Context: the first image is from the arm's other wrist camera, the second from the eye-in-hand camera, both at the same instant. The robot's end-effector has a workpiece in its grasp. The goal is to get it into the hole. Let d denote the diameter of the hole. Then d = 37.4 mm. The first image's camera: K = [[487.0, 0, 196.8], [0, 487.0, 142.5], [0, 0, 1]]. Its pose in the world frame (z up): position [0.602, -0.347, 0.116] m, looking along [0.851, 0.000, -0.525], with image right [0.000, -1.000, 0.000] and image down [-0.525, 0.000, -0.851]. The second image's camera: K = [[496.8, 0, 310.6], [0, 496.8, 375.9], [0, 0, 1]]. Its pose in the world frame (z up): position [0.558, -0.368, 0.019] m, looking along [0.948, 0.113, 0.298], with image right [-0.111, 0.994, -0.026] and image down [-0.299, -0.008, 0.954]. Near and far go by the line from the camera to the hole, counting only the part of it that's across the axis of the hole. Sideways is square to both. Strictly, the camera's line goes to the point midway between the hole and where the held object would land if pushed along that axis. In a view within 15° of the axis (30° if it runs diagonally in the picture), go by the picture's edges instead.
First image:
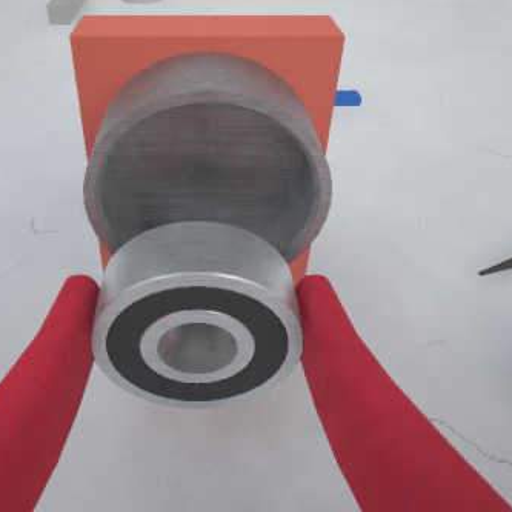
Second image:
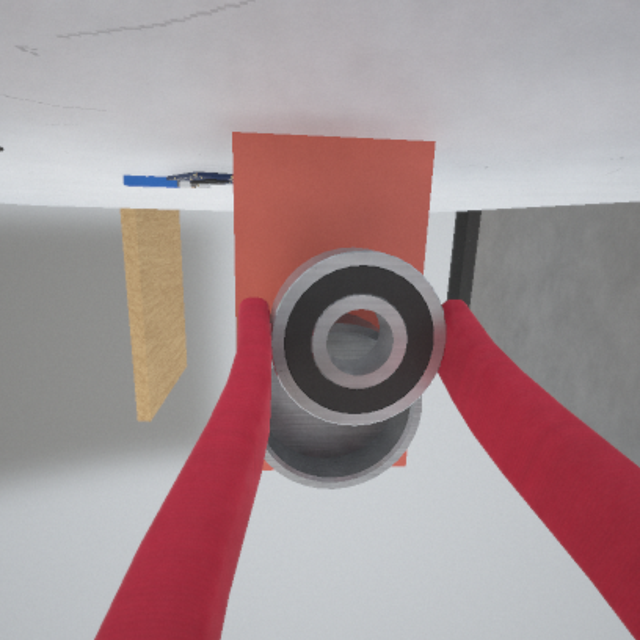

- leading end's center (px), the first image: (197, 294)
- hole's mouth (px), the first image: (207, 203)
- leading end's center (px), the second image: (349, 330)
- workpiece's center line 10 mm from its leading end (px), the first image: (197, 339)
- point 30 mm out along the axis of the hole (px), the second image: (362, 469)
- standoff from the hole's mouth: 2.4 mm
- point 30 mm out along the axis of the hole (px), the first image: (211, 359)
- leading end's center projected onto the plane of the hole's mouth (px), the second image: (347, 328)
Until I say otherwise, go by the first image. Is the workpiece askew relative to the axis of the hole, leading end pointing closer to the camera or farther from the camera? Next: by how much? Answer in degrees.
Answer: 0 degrees
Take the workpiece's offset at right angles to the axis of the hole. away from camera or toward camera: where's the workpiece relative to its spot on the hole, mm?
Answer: away from camera, 20.2 mm
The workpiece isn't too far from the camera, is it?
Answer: Yes, it is.
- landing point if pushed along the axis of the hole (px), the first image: (197, 284)
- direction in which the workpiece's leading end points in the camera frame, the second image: [-0.11, -0.30, 0.95]
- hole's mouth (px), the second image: (336, 410)
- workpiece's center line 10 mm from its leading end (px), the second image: (358, 340)
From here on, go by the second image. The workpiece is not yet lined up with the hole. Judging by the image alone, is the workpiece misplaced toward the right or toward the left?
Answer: Toward the right
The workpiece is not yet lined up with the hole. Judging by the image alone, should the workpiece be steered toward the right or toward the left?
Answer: Toward the left
